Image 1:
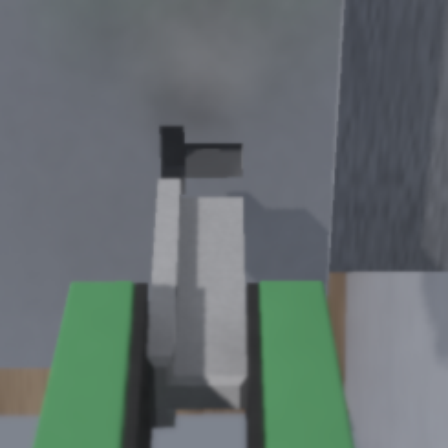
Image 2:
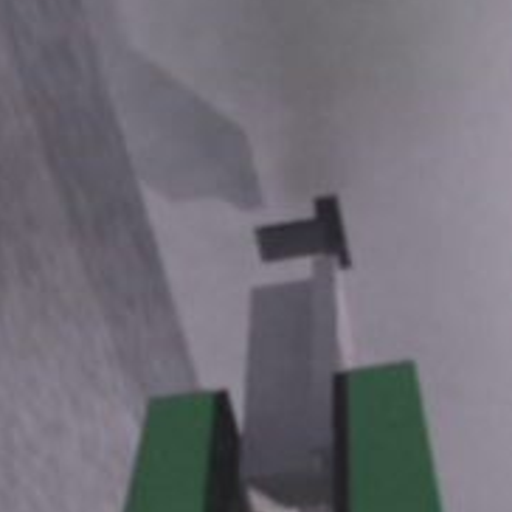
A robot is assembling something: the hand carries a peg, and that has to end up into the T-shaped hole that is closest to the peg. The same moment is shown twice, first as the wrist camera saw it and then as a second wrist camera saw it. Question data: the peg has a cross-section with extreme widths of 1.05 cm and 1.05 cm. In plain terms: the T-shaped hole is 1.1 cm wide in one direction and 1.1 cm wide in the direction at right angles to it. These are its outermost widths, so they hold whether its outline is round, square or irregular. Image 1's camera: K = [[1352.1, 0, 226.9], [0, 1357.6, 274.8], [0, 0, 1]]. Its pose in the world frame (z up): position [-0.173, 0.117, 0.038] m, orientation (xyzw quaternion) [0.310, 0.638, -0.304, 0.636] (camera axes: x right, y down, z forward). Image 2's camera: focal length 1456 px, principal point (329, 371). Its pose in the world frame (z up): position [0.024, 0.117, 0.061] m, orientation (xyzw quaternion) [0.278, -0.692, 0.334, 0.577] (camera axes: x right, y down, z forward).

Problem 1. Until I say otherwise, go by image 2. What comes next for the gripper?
It's lined up and straight, so slide it straight in.
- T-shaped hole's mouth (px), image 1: (201, 160)
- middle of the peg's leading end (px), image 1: (201, 210)
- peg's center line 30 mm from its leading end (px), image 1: (198, 372)
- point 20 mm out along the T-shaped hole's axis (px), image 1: (200, 252)
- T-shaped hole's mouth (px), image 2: (300, 238)
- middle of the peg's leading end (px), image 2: (299, 294)
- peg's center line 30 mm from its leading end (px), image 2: (296, 467)
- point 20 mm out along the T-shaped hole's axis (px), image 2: (298, 337)
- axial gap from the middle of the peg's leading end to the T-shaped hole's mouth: 11.5 mm
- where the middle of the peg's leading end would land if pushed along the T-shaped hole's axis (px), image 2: (301, 240)
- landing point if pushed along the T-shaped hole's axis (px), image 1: (201, 159)
